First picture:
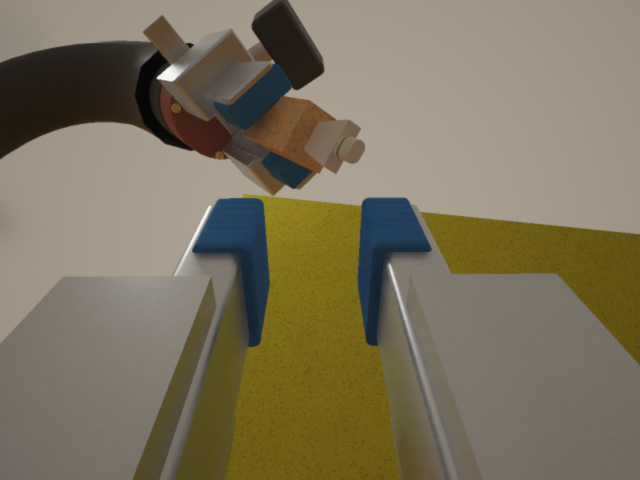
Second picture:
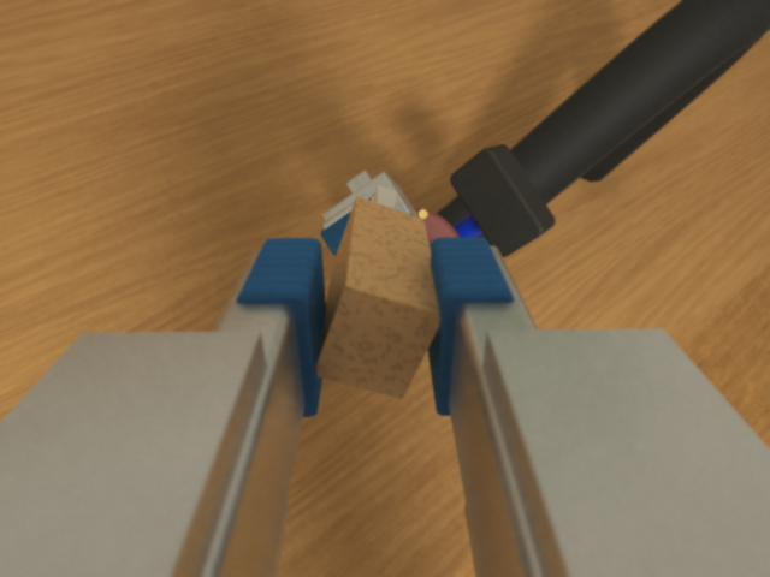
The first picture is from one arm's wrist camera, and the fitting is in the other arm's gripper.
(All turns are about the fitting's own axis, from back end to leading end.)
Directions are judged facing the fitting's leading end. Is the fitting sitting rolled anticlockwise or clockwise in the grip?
anticlockwise

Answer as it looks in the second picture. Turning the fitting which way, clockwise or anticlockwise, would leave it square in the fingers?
anticlockwise
